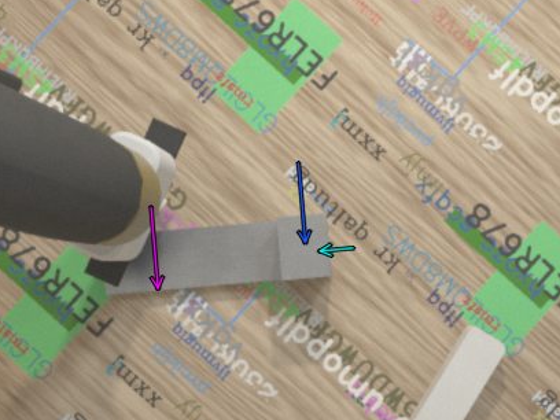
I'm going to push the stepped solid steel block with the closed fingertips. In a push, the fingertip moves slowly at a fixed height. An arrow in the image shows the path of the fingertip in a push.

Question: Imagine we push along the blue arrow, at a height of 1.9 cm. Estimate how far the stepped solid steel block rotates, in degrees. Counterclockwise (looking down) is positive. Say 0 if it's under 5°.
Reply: -20
